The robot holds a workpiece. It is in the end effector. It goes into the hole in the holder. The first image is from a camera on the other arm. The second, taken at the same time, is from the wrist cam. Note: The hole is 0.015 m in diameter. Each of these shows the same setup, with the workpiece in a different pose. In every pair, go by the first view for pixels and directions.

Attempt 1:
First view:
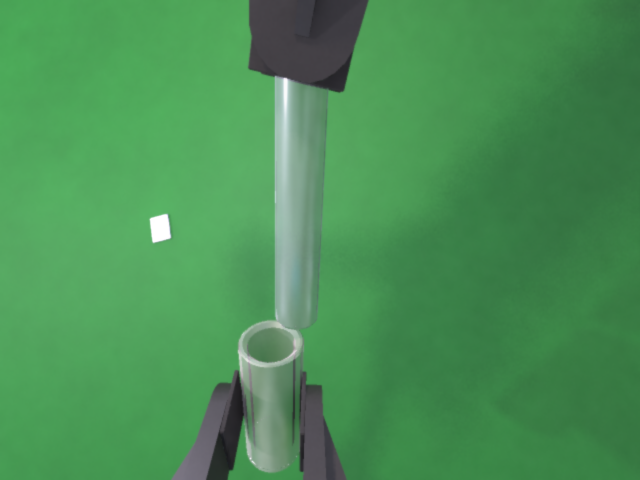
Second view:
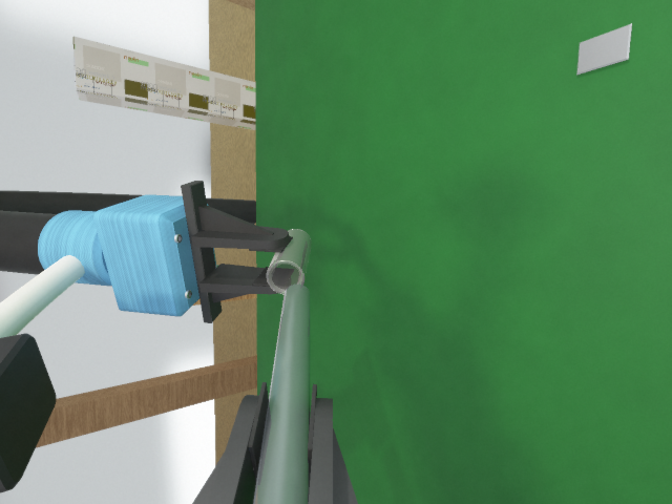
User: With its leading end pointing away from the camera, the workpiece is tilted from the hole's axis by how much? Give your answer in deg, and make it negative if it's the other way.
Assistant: -4.3

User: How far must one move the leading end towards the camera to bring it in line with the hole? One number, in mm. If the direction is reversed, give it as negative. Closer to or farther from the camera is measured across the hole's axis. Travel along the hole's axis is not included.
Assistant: 5.6
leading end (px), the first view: (296, 318)
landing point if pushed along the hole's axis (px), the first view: (296, 327)

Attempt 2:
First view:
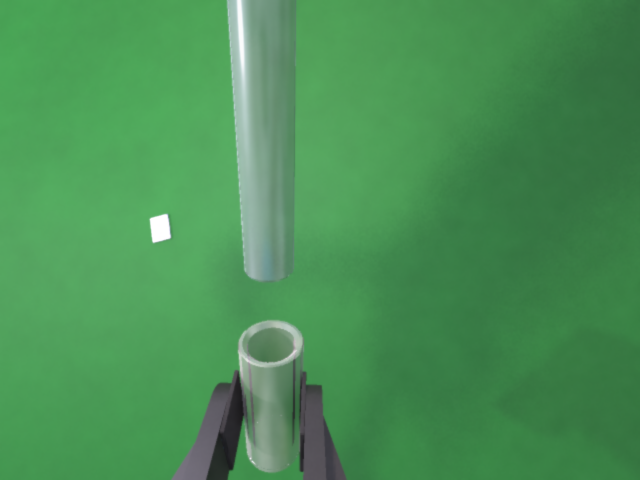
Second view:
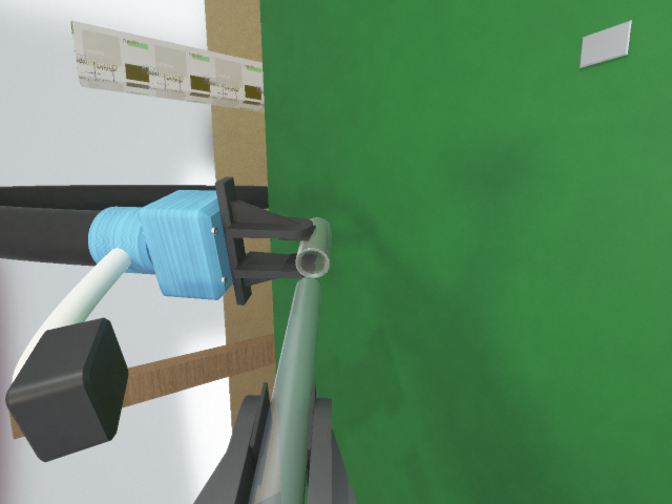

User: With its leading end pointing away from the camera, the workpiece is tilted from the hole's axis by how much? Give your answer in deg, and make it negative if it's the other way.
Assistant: 0.0

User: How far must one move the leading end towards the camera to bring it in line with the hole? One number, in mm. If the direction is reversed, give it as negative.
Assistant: 0.0
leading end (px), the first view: (269, 270)
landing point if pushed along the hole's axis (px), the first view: (271, 340)

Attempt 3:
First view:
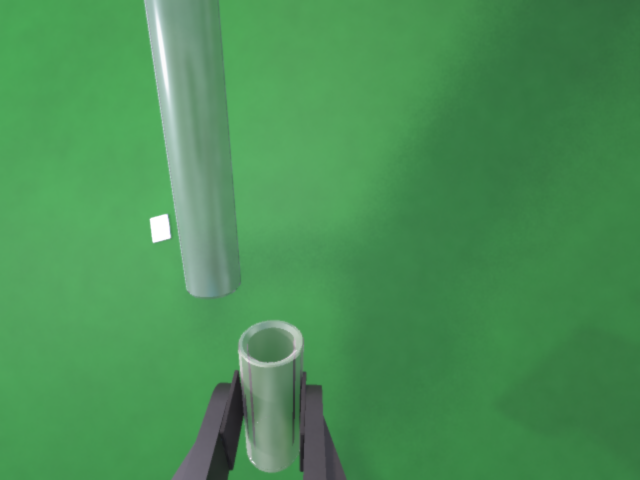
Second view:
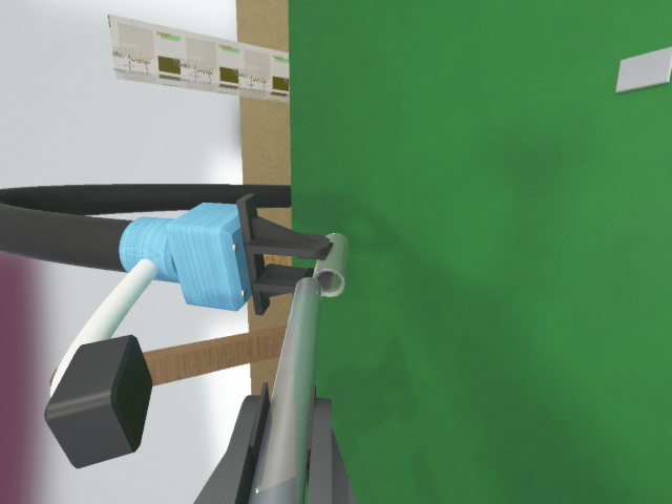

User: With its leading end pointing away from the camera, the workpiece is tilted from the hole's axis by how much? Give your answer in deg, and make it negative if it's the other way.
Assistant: -4.7

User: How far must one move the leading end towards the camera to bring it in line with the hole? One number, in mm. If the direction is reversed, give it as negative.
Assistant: -3.5
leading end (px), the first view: (214, 287)
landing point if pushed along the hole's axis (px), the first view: (222, 356)

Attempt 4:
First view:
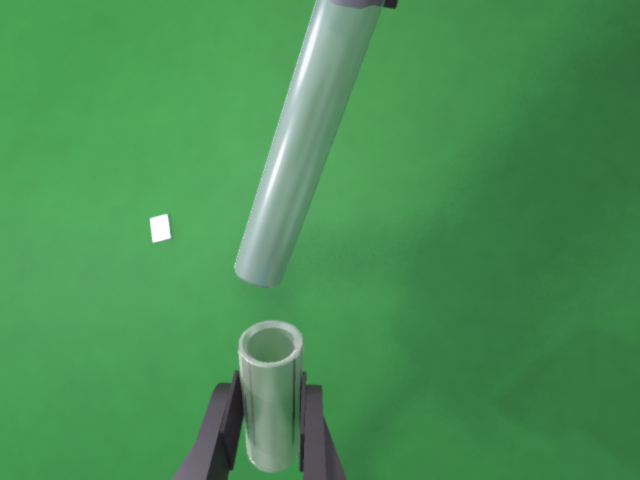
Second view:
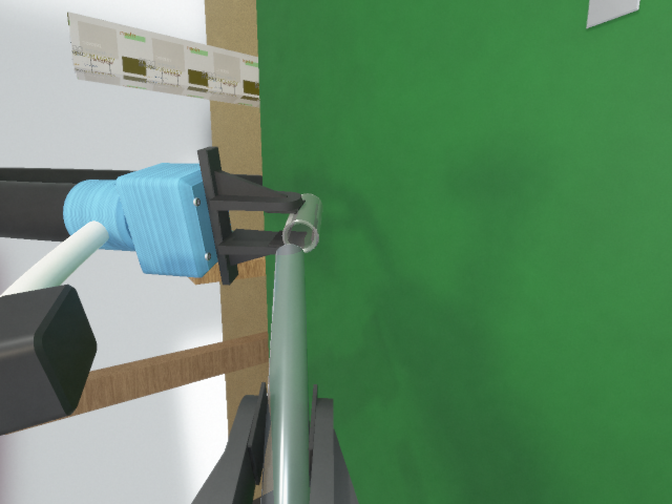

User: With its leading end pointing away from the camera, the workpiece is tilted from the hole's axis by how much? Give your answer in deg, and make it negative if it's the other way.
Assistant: -2.5

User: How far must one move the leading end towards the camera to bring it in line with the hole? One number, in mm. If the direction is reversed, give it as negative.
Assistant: -1.5
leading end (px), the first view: (257, 275)
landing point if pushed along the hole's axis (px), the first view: (261, 345)
